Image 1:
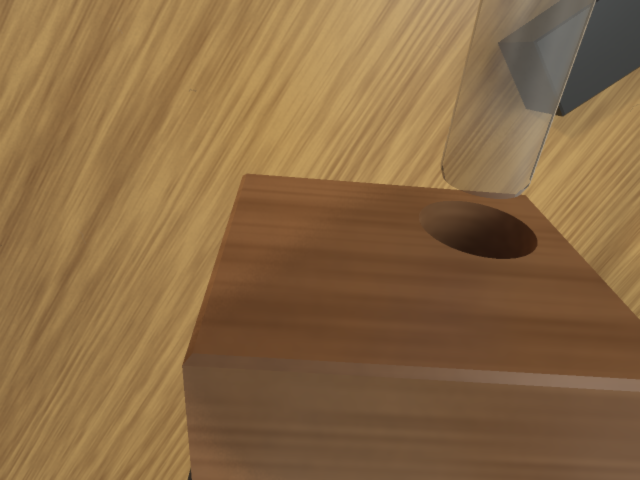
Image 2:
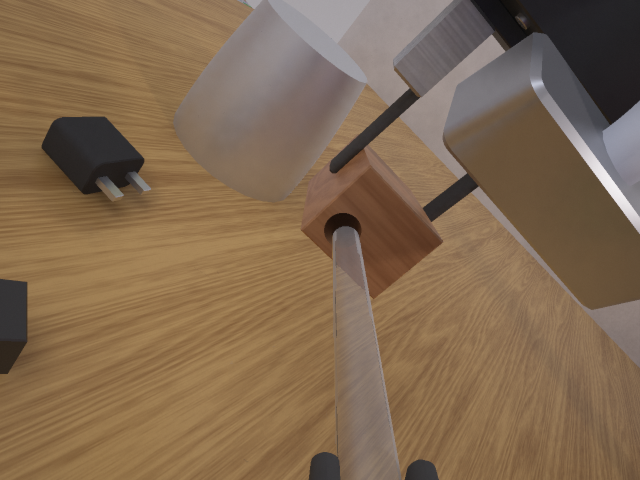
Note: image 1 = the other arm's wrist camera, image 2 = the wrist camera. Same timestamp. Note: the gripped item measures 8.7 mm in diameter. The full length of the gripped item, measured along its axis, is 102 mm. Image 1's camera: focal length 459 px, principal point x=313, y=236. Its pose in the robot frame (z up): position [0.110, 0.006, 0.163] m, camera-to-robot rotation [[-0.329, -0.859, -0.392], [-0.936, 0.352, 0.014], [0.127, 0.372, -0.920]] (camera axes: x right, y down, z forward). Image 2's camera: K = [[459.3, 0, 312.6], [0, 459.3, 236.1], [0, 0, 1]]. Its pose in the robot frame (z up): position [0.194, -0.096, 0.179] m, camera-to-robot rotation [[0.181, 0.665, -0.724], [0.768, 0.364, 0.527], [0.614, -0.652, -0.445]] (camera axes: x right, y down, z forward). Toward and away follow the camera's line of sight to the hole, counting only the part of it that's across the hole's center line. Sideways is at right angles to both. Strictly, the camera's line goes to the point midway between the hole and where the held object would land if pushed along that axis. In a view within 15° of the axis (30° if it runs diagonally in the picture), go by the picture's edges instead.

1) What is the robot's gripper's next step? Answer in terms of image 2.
It's lined up and straight, so guide it straight in.
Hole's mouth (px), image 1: x=476, y=226
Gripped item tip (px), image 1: x=481, y=181
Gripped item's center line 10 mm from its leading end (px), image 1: x=512, y=78
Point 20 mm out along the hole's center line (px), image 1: x=540, y=21
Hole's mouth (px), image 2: x=342, y=230
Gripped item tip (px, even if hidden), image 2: x=345, y=238
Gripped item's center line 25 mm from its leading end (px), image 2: x=348, y=271
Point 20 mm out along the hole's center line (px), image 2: x=344, y=254
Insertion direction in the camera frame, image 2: [0.03, -0.36, 0.93]
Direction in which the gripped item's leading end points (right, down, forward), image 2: [0.03, -0.35, 0.93]
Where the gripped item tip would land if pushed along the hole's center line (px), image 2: x=345, y=232
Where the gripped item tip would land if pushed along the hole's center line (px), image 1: x=468, y=226
